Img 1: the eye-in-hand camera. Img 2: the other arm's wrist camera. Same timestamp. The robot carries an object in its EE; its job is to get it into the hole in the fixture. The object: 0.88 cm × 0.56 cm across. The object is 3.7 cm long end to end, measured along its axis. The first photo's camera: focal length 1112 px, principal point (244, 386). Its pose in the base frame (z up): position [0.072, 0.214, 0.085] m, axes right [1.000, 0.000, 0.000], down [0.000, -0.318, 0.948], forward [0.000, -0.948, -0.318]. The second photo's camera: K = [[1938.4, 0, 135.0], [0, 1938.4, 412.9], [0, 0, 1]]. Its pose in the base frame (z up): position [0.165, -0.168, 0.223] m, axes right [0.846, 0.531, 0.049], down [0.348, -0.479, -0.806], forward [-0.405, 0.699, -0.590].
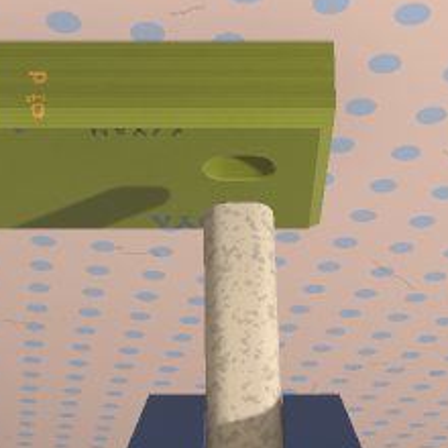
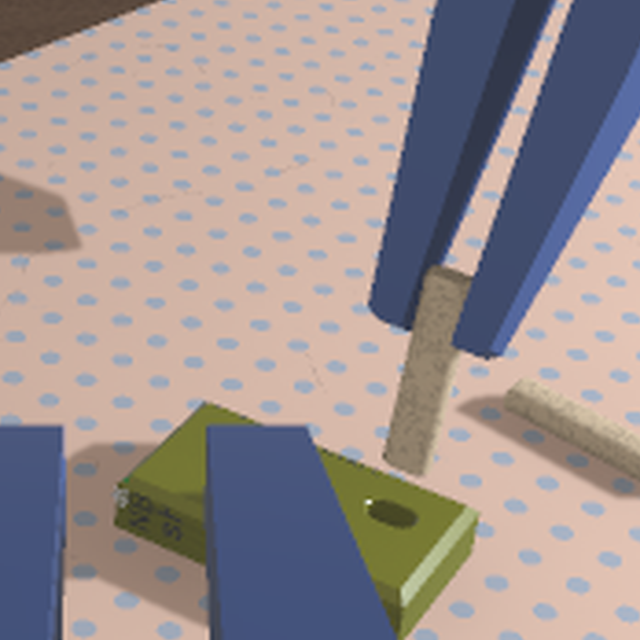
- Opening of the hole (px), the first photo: (239, 168)
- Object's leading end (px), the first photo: (238, 212)
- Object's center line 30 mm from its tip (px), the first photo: (244, 430)
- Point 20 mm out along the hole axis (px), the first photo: (238, 308)
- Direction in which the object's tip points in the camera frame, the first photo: [-0.03, -0.90, 0.43]
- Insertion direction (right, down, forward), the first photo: [0.00, -0.95, 0.32]
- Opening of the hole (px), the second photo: (391, 513)
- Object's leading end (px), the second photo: (406, 465)
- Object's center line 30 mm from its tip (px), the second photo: (443, 313)
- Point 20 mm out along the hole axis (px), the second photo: (406, 421)
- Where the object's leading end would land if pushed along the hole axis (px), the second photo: (400, 502)
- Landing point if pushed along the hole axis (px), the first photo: (238, 154)

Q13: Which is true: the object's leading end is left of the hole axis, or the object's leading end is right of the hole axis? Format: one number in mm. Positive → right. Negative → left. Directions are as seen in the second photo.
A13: 1.2

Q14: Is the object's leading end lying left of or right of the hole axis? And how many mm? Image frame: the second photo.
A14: Right, 1.2 mm

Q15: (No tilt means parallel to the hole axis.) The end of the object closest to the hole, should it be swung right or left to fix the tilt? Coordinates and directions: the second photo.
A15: It should be swung right.

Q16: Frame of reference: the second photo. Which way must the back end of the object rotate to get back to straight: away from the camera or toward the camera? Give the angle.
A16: Toward the camera, 6°

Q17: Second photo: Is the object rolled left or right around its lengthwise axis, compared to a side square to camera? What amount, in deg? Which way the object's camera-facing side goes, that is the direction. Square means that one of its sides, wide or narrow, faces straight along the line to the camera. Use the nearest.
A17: Hard to tell from this view: somewhere between 38° left and 10° left. A closer look or another angle would help.

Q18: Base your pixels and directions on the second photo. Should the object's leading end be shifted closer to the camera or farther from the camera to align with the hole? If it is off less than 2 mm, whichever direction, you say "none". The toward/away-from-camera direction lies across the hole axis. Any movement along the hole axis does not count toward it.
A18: Closer

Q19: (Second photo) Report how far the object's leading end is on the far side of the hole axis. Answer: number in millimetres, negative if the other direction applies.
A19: 3.4
